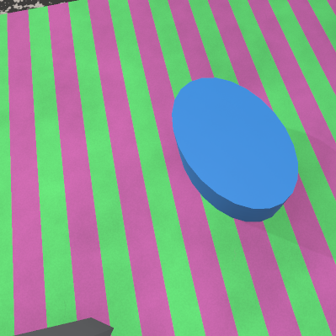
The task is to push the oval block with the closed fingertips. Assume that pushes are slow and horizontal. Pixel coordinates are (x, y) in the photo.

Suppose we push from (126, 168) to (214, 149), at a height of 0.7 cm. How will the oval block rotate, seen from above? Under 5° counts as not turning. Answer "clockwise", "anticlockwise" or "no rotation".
clockwise
